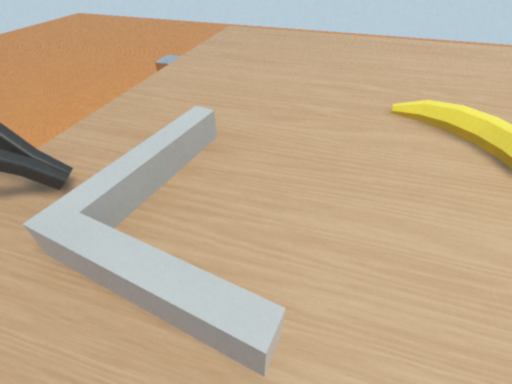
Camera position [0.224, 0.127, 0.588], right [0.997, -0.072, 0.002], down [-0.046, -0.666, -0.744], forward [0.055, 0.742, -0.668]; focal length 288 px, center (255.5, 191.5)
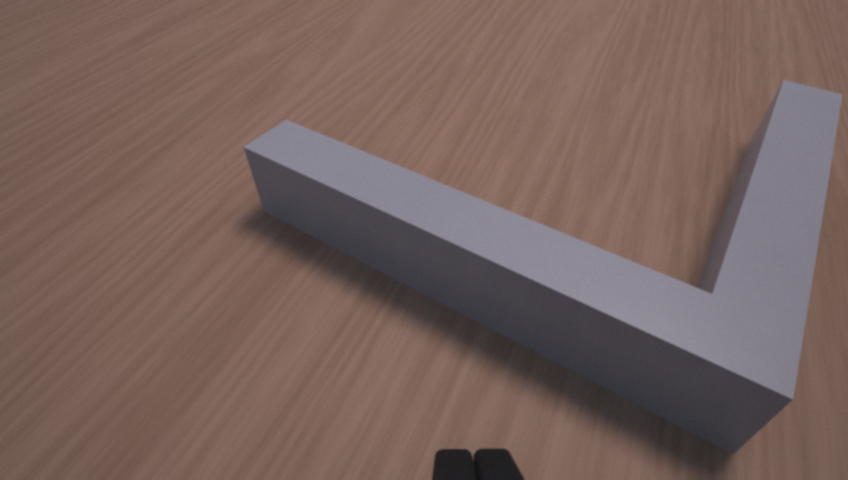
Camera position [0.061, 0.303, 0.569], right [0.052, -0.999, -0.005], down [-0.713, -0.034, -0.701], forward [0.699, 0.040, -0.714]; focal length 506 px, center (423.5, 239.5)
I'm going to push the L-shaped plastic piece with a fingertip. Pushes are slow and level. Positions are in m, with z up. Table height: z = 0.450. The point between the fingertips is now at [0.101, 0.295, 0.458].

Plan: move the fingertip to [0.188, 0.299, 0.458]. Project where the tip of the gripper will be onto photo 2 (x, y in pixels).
[457, 202]

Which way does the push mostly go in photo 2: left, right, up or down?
up

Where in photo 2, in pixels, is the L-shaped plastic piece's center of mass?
[607, 233]

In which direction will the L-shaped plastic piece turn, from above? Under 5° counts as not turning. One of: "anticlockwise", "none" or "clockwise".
clockwise

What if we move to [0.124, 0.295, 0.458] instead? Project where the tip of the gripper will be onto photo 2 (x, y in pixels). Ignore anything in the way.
[471, 377]

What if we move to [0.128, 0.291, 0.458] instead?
[488, 363]

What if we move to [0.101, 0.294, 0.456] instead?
[479, 478]
